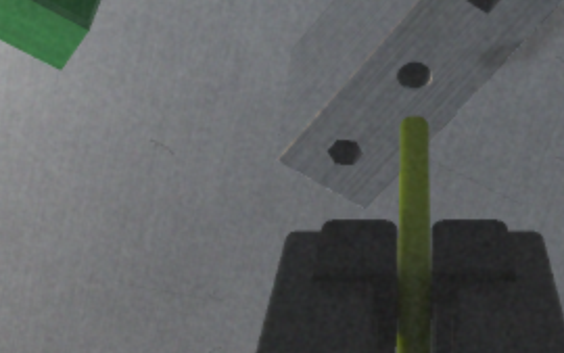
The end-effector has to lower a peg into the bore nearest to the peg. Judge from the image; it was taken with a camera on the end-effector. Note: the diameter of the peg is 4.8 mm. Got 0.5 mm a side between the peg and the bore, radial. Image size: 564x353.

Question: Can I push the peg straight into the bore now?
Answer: Yes. It's lined up and straight, so guide it straight in.

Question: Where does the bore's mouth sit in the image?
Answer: [414, 76]

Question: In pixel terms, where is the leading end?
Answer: [414, 126]

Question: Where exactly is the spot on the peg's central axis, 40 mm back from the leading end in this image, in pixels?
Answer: [414, 323]

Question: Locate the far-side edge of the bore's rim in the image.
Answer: [414, 89]

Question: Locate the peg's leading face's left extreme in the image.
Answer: [400, 126]

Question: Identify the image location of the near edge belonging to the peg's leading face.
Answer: [414, 115]

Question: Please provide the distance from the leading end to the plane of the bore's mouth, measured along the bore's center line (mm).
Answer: 13.2 mm

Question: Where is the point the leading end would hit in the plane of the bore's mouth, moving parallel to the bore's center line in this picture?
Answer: [414, 76]

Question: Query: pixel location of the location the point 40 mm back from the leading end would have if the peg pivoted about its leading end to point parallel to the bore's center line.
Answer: [414, 324]
